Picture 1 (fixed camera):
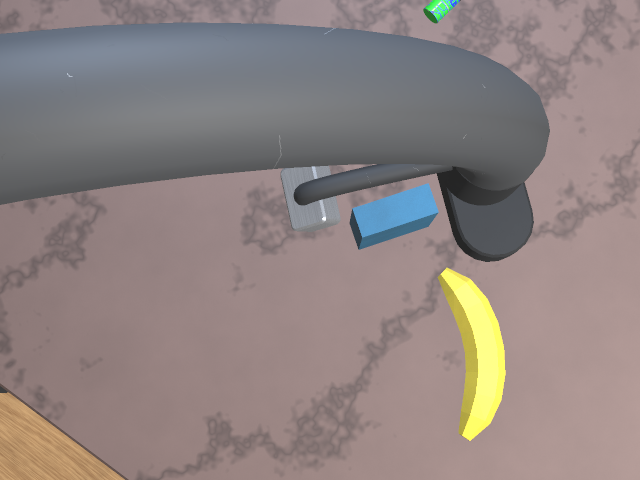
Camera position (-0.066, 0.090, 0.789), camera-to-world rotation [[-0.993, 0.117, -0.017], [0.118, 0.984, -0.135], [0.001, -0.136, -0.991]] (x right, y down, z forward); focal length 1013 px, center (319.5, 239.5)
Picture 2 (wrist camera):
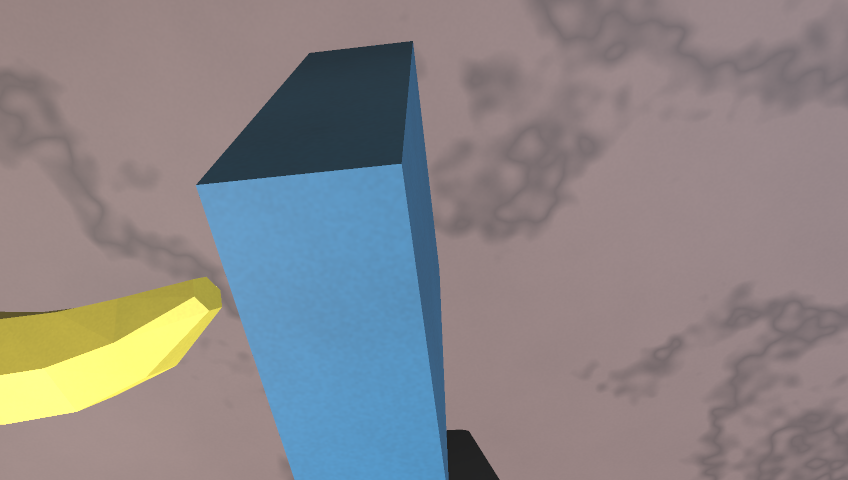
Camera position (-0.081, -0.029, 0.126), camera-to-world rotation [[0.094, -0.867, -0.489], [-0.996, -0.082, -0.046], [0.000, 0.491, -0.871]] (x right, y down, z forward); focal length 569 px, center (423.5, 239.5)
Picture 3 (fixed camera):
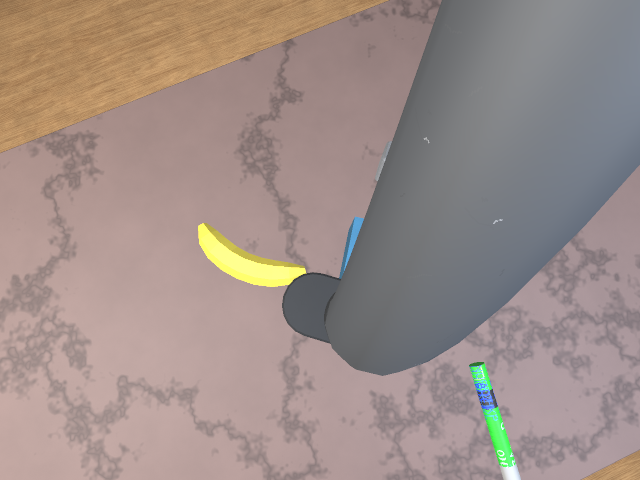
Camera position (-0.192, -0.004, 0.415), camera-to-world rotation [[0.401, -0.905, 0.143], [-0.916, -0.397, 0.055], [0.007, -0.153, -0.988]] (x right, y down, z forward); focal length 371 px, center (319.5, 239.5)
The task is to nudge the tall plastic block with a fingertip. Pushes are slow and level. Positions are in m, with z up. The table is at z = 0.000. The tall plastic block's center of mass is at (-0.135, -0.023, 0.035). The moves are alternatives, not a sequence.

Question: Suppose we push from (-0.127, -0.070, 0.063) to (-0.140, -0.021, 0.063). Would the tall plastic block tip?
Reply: Yes

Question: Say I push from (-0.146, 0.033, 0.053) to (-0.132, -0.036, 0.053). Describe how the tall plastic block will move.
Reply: It starts to tip over.
